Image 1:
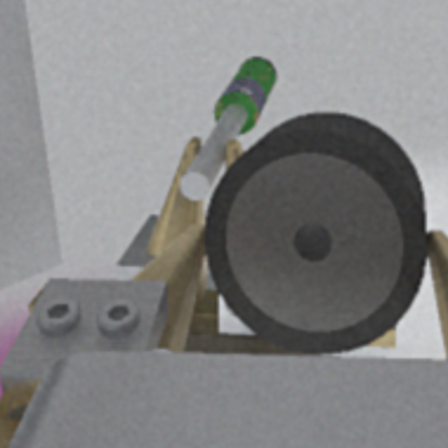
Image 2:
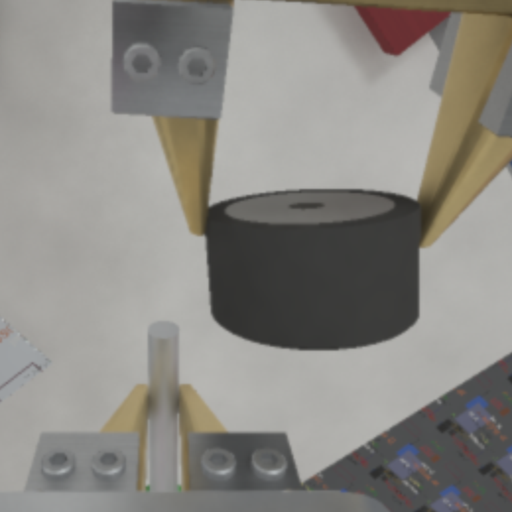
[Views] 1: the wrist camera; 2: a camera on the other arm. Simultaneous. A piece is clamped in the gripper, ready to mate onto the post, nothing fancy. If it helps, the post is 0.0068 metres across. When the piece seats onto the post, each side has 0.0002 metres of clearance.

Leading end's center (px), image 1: (328, 206)
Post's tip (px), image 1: (194, 186)
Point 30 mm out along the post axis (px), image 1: (153, 259)
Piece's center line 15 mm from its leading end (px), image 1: (318, 230)
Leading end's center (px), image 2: (310, 308)
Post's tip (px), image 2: (163, 329)
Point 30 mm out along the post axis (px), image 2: (163, 194)
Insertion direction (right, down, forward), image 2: [0.00, 0.94, 0.35]
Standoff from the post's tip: 5.2 mm
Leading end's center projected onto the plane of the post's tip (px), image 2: (308, 330)
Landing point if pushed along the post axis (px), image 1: (330, 195)

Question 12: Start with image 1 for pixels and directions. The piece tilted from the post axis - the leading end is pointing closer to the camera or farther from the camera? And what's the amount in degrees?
8.1° farther

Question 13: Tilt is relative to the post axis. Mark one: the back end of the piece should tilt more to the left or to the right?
right

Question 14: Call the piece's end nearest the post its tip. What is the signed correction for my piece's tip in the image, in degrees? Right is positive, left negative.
-7.5°
